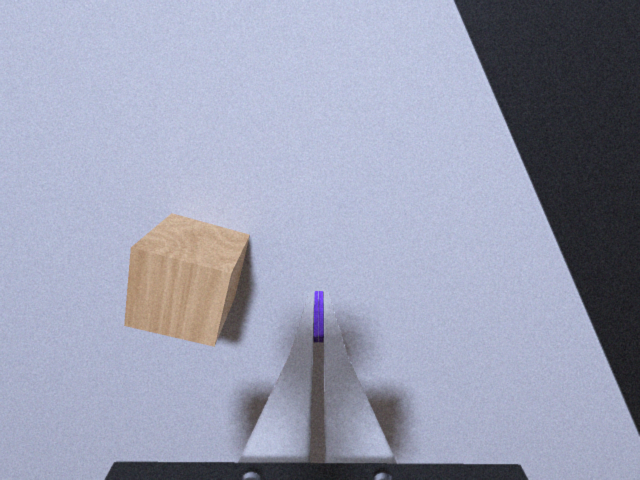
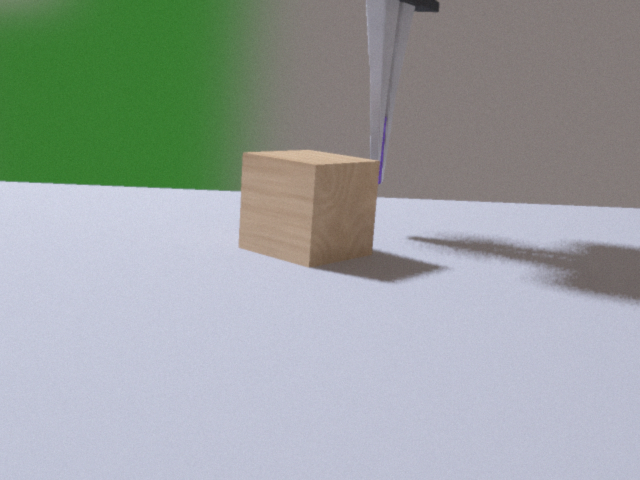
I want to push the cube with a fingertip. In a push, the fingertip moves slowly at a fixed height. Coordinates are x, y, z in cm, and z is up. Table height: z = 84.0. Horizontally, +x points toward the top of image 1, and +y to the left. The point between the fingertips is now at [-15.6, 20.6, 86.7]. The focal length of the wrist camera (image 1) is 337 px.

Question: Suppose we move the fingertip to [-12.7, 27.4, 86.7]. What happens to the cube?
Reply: It slides, and turns counterclockwise by about 45° (seen from above).
